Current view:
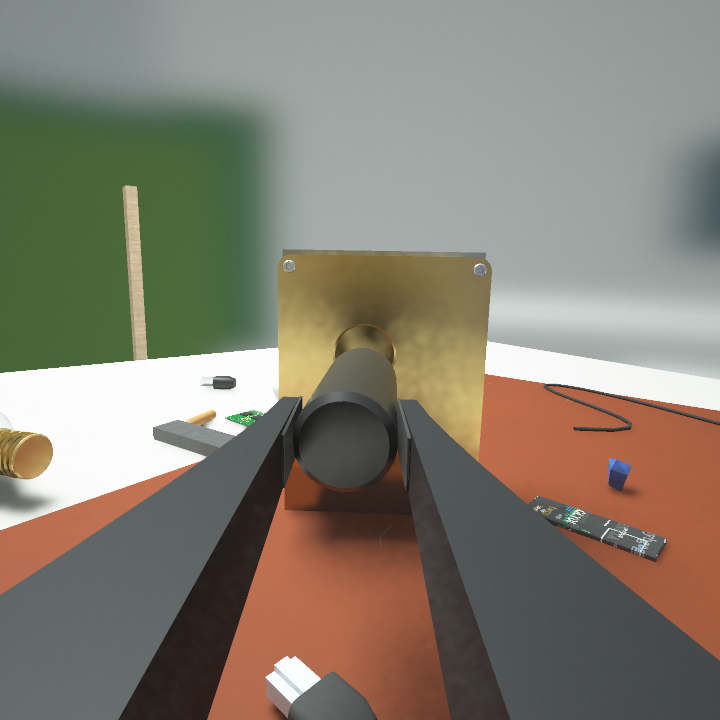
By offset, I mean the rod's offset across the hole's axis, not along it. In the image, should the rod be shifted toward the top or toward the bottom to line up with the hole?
Toward the top
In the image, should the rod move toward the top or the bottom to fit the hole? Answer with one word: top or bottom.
top
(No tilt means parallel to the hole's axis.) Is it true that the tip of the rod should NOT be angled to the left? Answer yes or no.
no
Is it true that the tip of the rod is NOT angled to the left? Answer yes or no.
yes
